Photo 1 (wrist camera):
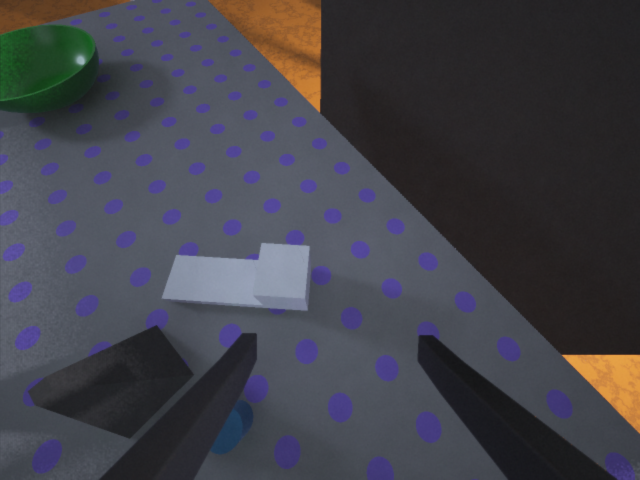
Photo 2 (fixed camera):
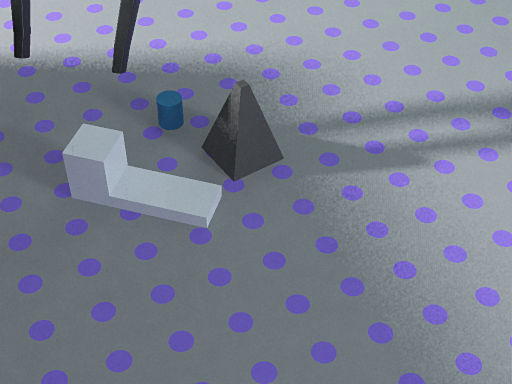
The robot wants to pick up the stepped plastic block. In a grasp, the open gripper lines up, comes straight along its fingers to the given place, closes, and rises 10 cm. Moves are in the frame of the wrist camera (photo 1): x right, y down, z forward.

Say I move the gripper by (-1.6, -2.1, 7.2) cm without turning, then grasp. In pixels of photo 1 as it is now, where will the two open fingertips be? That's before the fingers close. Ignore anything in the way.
(260, 280) and (362, 281)

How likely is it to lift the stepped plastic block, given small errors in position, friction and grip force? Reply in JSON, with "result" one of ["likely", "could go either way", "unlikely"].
{"result": "could go either way"}

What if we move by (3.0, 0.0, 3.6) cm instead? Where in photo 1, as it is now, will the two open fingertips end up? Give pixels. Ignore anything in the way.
(317, 322) and (441, 324)

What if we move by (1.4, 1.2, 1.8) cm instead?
(289, 353) and (429, 354)

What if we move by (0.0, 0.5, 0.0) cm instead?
(257, 357) and (417, 359)

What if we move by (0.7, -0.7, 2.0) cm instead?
(277, 319) and (415, 321)
